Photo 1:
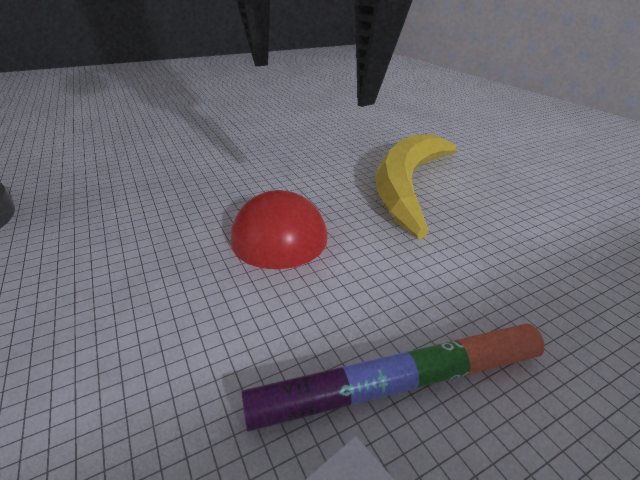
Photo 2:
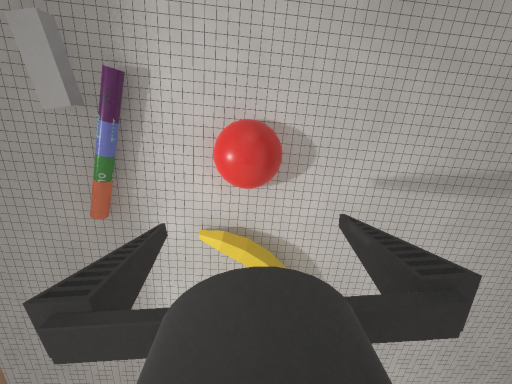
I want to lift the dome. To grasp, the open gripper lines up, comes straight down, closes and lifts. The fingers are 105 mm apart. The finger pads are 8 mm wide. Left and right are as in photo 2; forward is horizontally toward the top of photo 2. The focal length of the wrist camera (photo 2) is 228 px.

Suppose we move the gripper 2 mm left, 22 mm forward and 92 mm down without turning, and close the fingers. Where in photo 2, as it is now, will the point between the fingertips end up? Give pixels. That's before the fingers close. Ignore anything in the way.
[248, 158]

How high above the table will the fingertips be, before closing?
9 mm

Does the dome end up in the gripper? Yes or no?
Yes

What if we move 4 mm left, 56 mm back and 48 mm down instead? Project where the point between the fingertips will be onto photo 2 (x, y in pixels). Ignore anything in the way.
[247, 255]

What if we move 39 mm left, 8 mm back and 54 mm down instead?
[205, 204]

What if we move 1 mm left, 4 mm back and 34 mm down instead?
[251, 208]

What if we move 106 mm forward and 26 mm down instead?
[251, 34]
